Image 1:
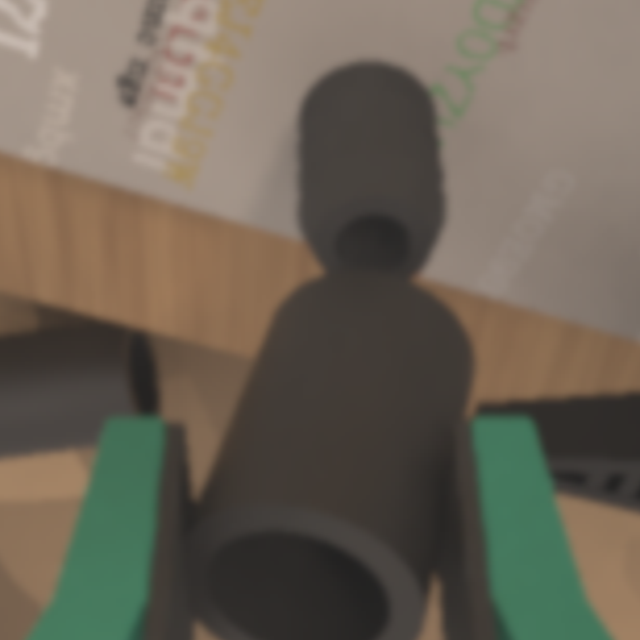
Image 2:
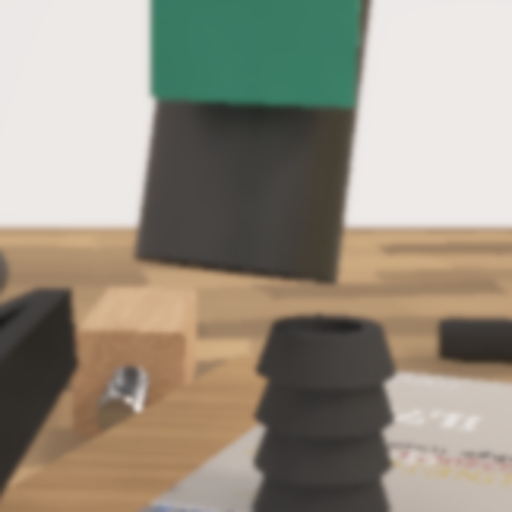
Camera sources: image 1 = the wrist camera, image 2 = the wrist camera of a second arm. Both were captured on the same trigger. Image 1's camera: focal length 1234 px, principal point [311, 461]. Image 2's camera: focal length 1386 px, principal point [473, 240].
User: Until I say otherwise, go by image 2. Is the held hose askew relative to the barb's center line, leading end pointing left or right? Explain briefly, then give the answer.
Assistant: Leading end at [236, 272]
10 mm back along its center line: [249, 168]
If it were straight, that would be at [238, 167]
The difference has a component of 10.2 px right
At about 10.7 px/mm, that's 10.2 / 10.7 = 1.0 mm
Its back end leans asin(1.0 / 10) = 6° that way, so its leading end points left
Answer: Left

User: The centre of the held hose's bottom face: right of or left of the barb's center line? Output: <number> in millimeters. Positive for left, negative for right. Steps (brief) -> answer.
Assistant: Leading end at [236, 272], barb at [327, 325]
Gap along the axis ≈ 5.0 mm
Pushed straight on, it lands at [235, 323]
Its miss has a component of 92.9 px left
Scale that way ≈ 10.51 px/mm
Offset = 92.9 / 10.51 = 8.8 mm
Answer: 8.8

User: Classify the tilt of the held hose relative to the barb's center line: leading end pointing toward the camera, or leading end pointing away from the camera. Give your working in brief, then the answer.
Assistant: If it were straight, the held hose would be seen about 79° from end-on
It's seen about 92° from end-on
Its back end leans 92 - 79 = 13° away from the camera, so its leading end points toward the camera
Answer: Toward
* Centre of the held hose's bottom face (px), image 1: [370, 356]
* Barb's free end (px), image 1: [373, 245]
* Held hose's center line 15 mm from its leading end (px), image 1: [336, 467]
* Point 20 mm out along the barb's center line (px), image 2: [335, 118]
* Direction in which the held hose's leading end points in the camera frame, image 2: [-0.12, 0.99, -0.07]
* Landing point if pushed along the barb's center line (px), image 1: [368, 318]

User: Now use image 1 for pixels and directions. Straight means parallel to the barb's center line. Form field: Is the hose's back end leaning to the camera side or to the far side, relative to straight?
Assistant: The back end leans 7° to the camera side.

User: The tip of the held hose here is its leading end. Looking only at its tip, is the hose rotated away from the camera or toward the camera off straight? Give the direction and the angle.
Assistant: Away from the camera, 7°

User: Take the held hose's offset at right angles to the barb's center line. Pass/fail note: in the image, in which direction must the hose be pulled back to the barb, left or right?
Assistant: Right

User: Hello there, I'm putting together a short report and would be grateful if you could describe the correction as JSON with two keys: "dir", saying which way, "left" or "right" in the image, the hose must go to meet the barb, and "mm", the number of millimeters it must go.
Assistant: {"dir": "right", "mm": 0.7}

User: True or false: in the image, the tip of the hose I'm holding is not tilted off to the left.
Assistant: True

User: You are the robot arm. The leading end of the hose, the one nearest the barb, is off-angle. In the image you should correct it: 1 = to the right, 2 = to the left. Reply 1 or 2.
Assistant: 2
